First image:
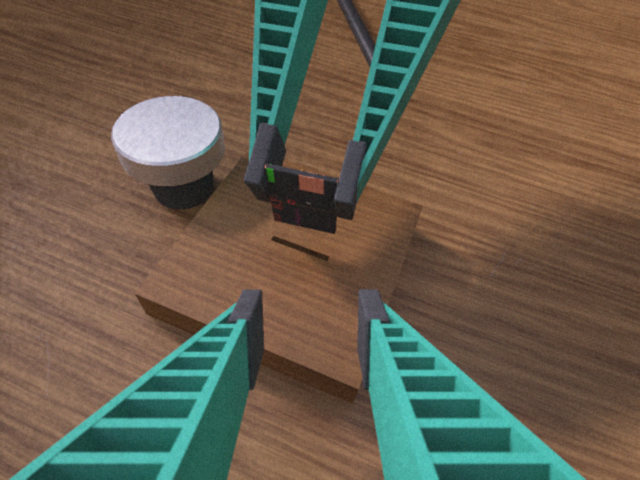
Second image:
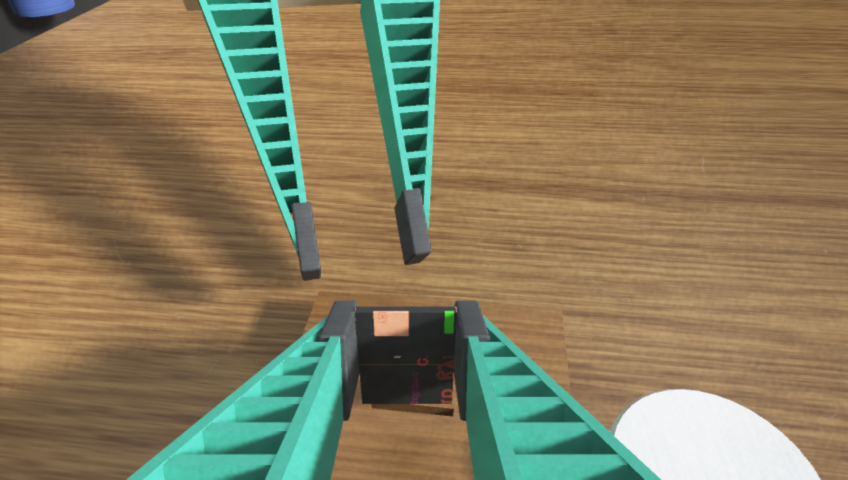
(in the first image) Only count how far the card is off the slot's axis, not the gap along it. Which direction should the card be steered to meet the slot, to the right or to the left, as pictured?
It should be steered to the left.

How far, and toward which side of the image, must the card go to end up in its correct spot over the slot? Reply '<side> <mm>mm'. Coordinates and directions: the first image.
left 1.6mm

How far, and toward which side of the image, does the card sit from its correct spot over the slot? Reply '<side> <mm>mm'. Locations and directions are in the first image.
right 1.6mm

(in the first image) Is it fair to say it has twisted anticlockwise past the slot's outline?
Yes

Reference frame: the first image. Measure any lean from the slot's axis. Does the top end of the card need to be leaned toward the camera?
No

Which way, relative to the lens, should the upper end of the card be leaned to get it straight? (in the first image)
Away from the lens

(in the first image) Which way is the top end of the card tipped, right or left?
It's tipped left.

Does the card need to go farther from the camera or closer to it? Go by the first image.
Closer to the camera, by 3.7 mm.

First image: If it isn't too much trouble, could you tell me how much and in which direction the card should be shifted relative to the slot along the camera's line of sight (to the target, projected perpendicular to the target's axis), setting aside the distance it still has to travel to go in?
3.7 mm toward the camera

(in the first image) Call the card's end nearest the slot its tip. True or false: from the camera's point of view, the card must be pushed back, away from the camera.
False
